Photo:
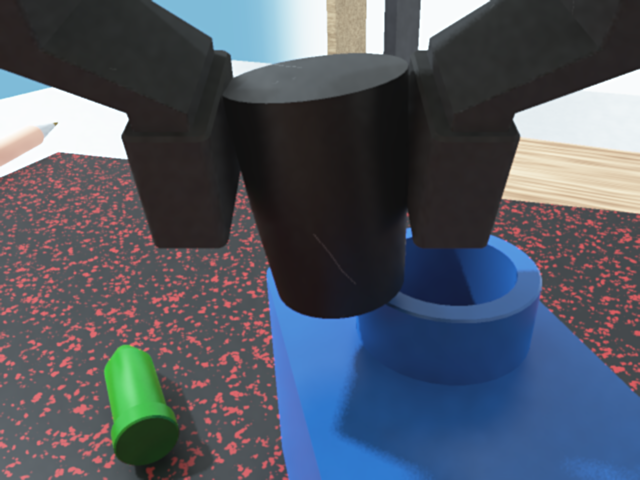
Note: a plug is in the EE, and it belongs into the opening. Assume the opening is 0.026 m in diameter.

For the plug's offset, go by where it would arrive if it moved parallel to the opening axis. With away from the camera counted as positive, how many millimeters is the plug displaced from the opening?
-11.0 mm

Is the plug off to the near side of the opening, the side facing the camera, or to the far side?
near

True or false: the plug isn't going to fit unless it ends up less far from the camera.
False

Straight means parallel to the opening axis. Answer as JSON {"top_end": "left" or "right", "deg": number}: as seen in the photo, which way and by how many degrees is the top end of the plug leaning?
{"top_end": "left", "deg": 5}

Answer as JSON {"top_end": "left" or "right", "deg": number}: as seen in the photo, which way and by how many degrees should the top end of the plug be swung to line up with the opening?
{"top_end": "right", "deg": 5}

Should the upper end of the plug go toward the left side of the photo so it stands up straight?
No

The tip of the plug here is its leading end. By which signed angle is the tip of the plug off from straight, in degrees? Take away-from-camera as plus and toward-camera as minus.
+2°

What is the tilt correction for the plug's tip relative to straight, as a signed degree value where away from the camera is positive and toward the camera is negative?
-2°

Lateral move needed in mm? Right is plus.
19.2 mm

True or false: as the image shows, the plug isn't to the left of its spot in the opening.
False

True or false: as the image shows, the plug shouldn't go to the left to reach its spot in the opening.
True
